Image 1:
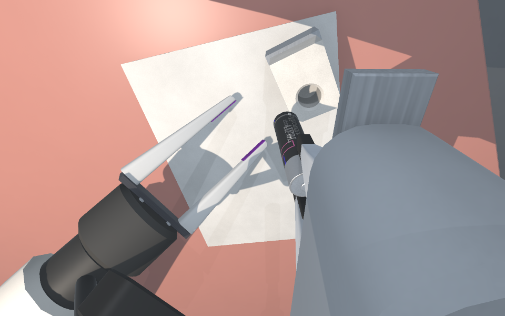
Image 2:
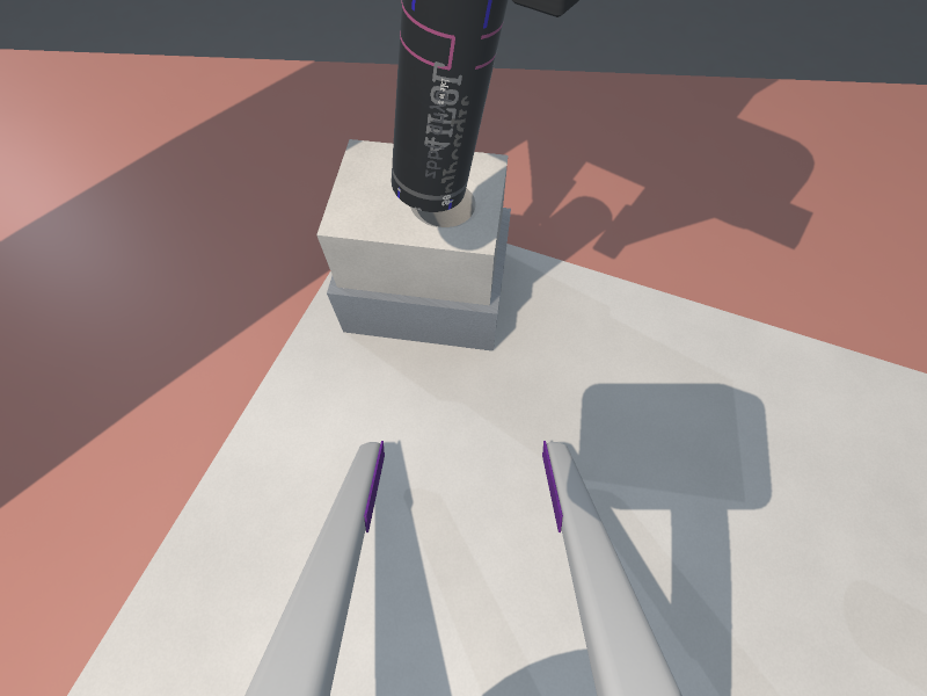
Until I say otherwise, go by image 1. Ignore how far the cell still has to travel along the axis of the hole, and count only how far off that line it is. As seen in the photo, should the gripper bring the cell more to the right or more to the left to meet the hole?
It should bring it more to the right.
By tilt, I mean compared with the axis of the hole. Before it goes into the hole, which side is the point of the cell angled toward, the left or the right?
It's angled toward the left.
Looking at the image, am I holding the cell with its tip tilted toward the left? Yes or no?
Yes
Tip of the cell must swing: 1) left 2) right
2
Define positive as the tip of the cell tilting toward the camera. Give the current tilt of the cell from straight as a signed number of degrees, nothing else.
8
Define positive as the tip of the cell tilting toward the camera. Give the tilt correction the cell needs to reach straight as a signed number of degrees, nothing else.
-8
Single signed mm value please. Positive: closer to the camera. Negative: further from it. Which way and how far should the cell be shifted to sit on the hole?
4
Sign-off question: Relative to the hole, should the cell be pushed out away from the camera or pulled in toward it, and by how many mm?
In toward the camera, 4 mm
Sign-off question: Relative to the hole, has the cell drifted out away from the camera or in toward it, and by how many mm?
Out away from the camera, 4 mm
